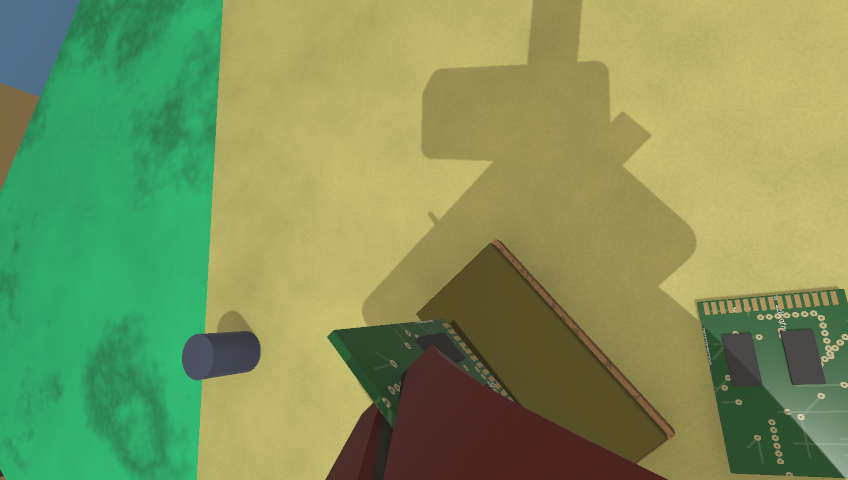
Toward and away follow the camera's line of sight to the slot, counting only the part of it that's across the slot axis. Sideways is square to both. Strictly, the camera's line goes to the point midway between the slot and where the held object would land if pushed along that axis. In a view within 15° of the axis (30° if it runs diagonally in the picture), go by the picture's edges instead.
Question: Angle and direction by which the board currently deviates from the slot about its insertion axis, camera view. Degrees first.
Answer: 2° counterclockwise
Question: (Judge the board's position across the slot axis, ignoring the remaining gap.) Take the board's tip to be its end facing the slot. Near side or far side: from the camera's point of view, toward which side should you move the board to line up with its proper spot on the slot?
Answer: Far side
